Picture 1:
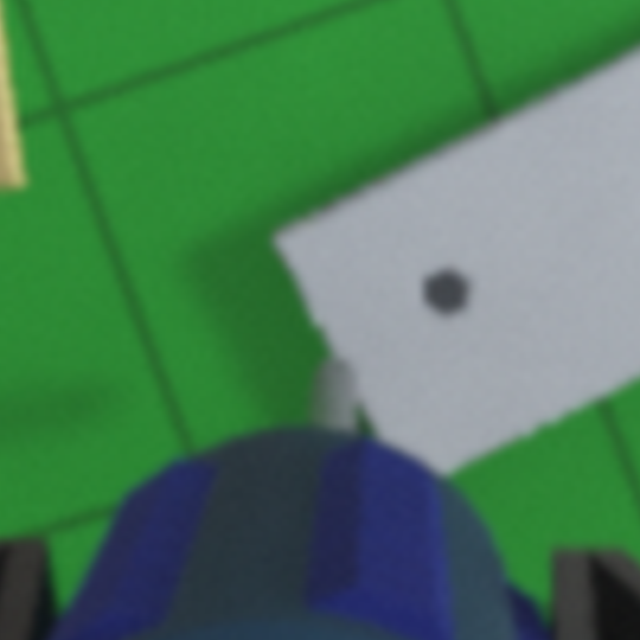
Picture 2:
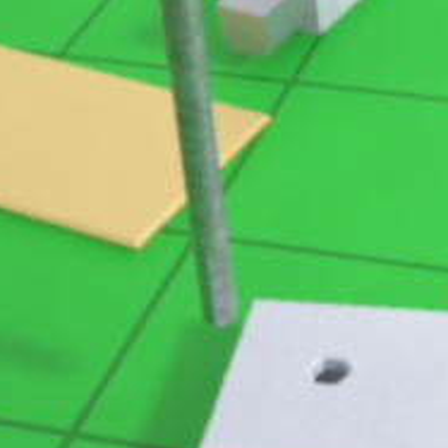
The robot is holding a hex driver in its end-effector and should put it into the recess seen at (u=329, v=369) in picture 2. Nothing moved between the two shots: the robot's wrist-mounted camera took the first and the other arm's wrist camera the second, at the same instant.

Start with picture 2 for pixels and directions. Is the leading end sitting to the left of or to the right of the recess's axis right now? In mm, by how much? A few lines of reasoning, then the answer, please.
Leading end at (220, 317), recess at (329, 369)
Gap along the axis ≈ 7.4 mm
Pushed straight in, it lands at (228, 370)
Its miss has a component of 99.9 px to the left
Scale that way ≈ 9.48 px/mm
Offset = 99.9 / 9.48 = 10.5 mm
Final answer: Left, 10.5 mm
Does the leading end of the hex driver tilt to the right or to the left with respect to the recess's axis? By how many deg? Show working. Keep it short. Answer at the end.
Leading end at (220, 317)
30 mm back along its center line: (188, 72)
If it were straight, that would be at (181, 71)
The difference has a component of 7.5 px to the right
At about 10.86 px/mm, that's 7.5 / 10.86 = 0.7 mm
Its back end leans asin(0.7 / 30) = 1° that way, so its leading end points to the left
Final answer: Left, 1 deg
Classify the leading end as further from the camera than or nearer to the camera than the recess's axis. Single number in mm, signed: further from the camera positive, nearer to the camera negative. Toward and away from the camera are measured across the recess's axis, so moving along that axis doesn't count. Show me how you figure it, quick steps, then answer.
Leading end at (220, 317), recess at (329, 369)
Gap along the axis ≈ 7.4 mm
Pushed straight in, it lands at (228, 370)
Its miss has a component of 13.8 px further from the camera
Scale that way ≈ 6.3 px/mm
Offset = 13.8 / 6.3 = 2.2 mm
Final answer: 2.2
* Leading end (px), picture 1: (336, 375)
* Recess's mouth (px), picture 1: (445, 293)
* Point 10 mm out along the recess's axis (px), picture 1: (445, 310)
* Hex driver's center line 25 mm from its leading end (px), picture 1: (329, 429)
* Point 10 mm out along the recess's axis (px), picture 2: (321, 297)
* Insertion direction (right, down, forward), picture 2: [0.04, 0.80, 0.60]
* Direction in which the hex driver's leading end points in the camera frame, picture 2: [0.02, 0.80, 0.60]
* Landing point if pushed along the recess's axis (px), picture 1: (340, 360)
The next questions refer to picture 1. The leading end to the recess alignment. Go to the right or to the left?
Right
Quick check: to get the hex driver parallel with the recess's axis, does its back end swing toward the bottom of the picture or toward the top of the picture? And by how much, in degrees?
Down, 1 deg
